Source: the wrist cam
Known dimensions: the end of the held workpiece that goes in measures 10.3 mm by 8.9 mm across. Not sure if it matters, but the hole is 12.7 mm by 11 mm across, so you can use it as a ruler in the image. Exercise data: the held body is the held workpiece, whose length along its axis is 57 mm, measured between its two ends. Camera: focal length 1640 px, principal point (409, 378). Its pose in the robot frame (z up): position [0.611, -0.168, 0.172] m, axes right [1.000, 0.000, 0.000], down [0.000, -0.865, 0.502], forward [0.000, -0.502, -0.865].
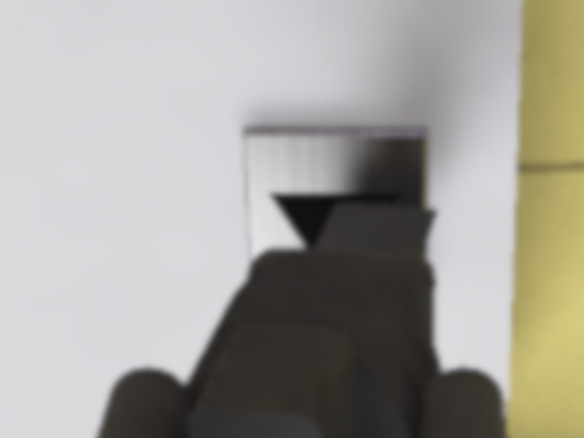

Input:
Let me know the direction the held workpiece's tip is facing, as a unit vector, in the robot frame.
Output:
[0.15, 0.00, -0.99]
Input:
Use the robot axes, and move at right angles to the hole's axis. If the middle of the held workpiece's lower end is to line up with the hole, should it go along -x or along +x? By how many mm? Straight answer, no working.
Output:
5.2 mm -x
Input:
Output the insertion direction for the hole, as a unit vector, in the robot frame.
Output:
[0.00, 0.00, -1.00]
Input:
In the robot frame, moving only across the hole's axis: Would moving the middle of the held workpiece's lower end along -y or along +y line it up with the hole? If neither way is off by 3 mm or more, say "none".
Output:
none
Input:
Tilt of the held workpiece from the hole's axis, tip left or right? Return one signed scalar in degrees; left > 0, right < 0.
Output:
-9
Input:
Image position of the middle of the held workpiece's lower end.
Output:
(388, 231)
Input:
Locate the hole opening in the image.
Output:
(336, 228)
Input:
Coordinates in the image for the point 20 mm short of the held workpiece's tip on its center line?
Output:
(352, 324)
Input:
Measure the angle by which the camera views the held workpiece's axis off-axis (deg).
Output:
26
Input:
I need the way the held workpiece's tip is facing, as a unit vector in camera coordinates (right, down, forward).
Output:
[0.15, -0.49, 0.86]
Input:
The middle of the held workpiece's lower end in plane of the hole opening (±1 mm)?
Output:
Yes
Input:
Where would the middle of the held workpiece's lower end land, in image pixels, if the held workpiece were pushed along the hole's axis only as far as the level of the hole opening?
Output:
(388, 227)
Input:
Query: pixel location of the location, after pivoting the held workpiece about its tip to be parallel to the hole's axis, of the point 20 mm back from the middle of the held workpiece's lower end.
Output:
(385, 326)
